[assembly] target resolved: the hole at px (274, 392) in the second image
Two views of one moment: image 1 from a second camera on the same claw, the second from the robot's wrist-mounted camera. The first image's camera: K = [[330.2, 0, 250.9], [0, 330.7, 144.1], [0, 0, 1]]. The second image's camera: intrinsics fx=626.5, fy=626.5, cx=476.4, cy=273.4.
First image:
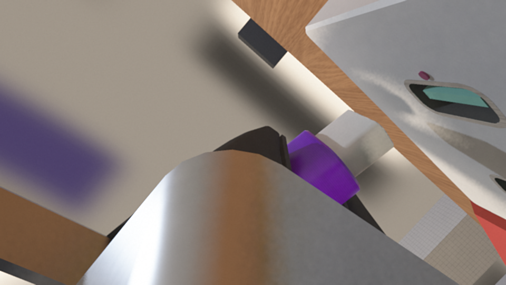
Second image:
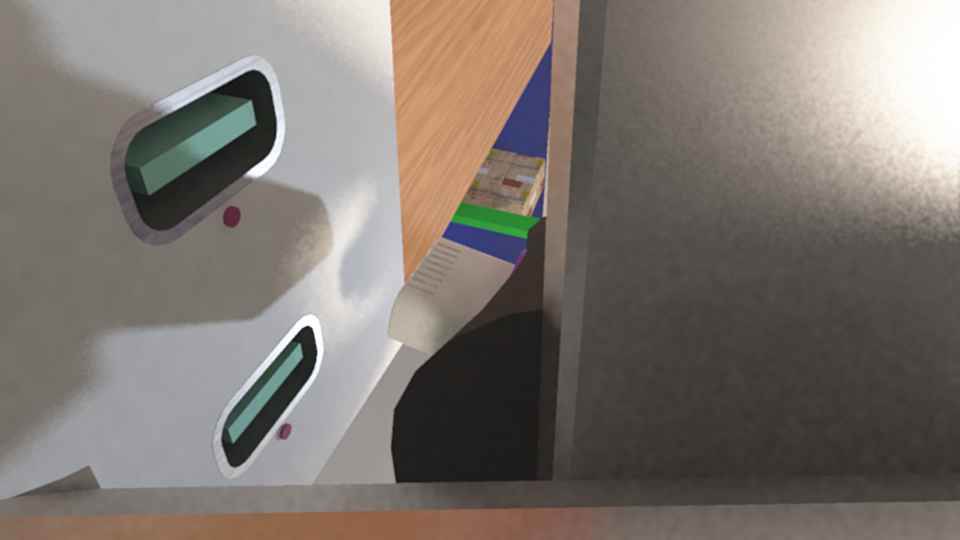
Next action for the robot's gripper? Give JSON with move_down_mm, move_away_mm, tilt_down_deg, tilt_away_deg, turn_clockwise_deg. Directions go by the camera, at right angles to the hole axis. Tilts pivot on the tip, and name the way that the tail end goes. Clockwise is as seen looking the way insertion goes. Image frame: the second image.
{"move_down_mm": 17.5, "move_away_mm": -11.8, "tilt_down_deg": -6, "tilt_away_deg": -8, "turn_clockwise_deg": -5}
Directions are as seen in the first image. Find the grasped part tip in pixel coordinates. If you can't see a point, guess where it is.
(369, 126)
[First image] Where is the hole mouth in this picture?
(449, 101)
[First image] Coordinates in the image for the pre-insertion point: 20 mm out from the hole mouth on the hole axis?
(372, 184)
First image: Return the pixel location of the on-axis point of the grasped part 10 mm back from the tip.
(337, 152)
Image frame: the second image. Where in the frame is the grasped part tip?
(415, 284)
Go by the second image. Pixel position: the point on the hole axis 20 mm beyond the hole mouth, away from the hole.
(433, 442)
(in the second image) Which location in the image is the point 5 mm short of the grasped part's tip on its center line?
(449, 297)
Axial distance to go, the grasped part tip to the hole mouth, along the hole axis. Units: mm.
8.6 mm
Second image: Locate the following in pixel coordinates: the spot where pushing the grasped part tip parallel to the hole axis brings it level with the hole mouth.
(357, 270)
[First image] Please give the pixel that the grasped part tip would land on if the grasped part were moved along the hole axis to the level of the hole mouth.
(393, 99)
